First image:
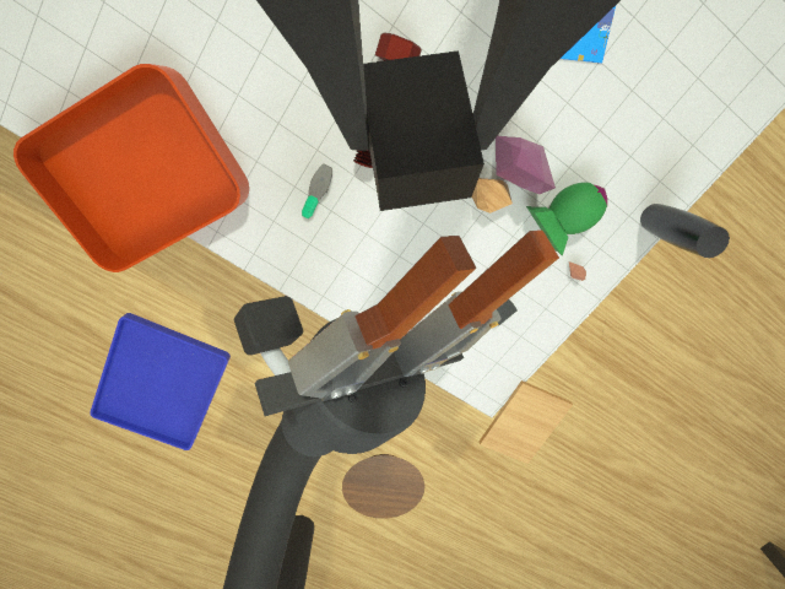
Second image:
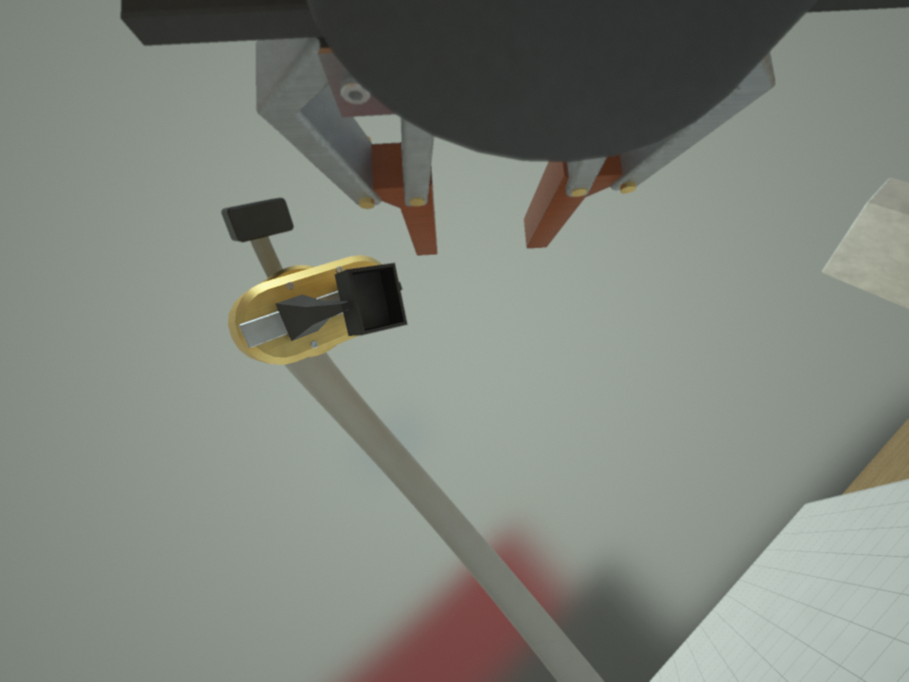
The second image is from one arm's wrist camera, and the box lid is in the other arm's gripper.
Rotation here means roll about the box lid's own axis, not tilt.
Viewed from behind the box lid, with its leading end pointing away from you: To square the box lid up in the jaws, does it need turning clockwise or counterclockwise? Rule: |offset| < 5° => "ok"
Clockwise
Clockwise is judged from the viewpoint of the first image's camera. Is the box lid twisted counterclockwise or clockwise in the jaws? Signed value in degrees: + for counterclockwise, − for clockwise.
9
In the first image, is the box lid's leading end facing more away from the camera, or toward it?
Away
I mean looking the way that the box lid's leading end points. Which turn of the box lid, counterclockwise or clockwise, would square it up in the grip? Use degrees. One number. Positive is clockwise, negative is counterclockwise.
9
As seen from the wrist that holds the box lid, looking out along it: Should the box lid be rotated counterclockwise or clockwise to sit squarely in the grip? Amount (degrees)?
Clockwise, 9°
